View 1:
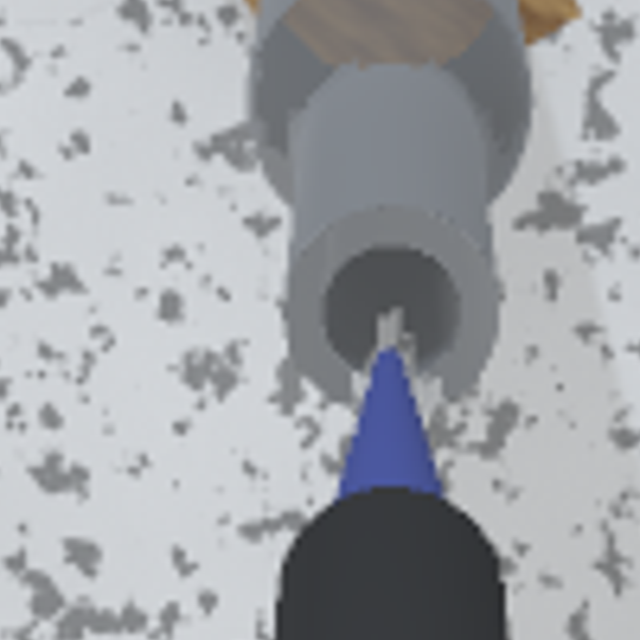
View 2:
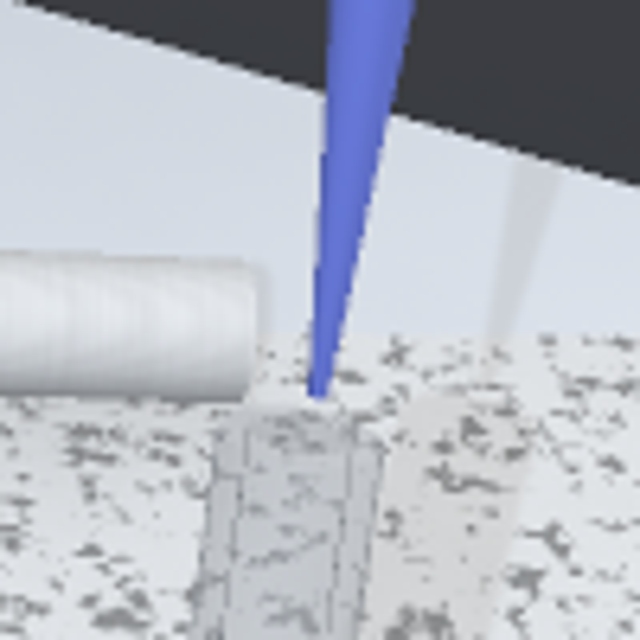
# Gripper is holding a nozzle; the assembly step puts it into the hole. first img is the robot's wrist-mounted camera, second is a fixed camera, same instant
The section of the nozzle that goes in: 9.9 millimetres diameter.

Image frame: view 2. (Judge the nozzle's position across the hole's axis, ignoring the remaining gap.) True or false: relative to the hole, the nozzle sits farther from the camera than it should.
True

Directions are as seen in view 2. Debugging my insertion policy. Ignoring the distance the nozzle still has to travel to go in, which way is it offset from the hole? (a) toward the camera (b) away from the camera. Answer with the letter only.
b

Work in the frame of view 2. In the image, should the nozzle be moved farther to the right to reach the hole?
No

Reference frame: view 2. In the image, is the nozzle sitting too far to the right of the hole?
Yes
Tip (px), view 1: (389, 360)
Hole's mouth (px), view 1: (391, 313)
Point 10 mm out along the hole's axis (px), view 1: (391, 349)
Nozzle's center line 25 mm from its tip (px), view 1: (389, 457)
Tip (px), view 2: (317, 396)
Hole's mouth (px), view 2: (301, 435)
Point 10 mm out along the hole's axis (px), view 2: (314, 336)
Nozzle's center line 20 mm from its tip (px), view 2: (344, 198)
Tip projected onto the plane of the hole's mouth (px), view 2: (313, 428)
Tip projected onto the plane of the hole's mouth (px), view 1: (388, 348)
